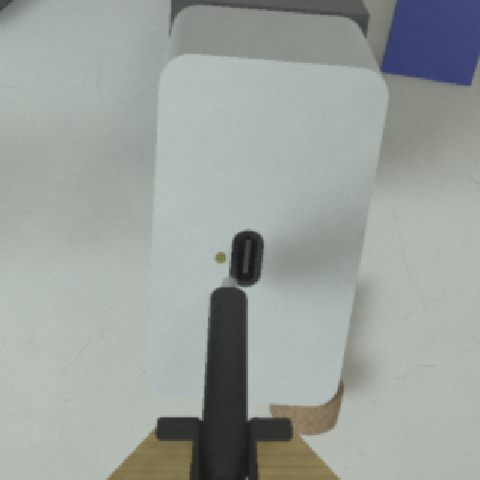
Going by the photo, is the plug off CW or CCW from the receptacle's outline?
It's off 4.0° CCW.
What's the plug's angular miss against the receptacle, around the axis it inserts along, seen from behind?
4.0 degrees counterclockwise
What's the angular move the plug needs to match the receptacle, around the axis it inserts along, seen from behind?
4.0 degrees clockwise
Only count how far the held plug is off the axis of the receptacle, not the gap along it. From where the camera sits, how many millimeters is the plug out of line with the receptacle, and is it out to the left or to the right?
3.0 mm, to the left
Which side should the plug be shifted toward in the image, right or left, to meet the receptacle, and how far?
Right, 3.0 mm
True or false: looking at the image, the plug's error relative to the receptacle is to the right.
False
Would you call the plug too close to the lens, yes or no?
No
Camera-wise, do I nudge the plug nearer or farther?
nearer
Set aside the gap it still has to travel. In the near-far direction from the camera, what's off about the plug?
It's too far from the camera.
